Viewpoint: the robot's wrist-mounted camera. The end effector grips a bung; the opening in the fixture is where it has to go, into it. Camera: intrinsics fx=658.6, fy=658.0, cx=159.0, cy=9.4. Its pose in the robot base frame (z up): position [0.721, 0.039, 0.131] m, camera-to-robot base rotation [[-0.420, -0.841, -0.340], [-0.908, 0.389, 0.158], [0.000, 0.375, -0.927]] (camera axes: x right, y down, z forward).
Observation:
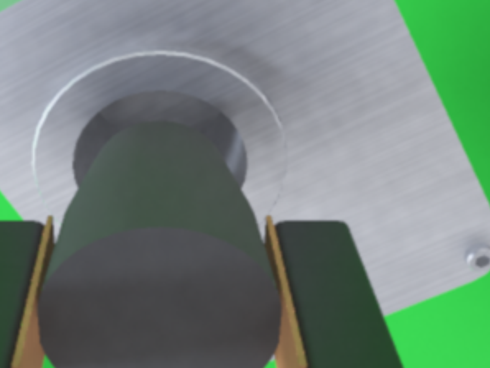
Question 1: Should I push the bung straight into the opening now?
Yes. It's lined up and straight, so push it straight in.
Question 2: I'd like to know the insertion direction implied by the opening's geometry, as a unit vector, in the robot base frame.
[0.00, 0.00, -1.00]
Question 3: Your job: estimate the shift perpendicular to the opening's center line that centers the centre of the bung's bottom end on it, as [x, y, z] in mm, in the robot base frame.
[0.0, -0.1, 0.0]
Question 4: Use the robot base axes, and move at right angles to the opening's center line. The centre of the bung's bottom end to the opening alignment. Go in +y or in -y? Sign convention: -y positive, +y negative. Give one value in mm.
0.1
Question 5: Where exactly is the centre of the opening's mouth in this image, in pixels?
[159, 167]
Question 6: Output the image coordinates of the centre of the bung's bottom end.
[159, 177]
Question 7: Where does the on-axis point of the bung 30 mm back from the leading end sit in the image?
[159, 324]
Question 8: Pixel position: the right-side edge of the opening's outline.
[247, 167]
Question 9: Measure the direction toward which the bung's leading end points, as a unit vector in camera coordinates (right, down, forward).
[0.00, -0.37, 0.93]
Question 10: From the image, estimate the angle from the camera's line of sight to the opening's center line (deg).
35.5°
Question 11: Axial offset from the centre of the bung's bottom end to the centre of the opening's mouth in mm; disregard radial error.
3.0 mm
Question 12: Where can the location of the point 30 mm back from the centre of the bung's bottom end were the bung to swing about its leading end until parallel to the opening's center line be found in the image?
[159, 324]
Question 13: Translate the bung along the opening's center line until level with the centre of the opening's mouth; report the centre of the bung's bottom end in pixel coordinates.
[159, 167]
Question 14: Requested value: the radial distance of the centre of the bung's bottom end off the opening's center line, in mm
0.1 mm
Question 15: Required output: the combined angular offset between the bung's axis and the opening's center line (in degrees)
0.1°
